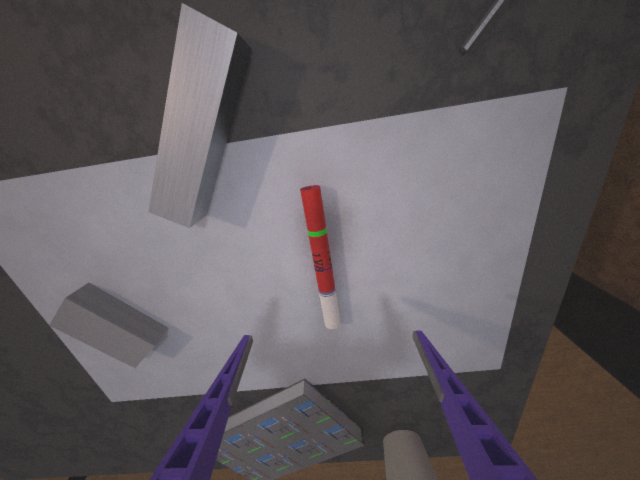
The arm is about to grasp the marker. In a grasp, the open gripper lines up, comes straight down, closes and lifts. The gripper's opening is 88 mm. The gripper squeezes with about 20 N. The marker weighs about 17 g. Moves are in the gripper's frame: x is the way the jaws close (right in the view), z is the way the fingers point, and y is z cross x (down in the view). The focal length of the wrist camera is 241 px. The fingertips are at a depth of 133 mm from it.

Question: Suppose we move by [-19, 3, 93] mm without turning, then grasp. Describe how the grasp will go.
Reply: It's held firmly, and lifts cleanly.

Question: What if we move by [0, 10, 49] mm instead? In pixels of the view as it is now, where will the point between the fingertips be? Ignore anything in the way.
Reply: [330, 295]

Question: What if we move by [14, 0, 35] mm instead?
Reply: [350, 295]

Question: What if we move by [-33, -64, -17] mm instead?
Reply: [242, 249]

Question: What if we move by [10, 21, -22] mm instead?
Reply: [354, 399]

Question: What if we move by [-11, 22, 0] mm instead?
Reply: [314, 363]

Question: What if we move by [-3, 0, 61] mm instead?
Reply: [325, 275]

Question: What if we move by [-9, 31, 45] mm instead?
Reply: [319, 320]

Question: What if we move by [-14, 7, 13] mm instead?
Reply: [308, 327]
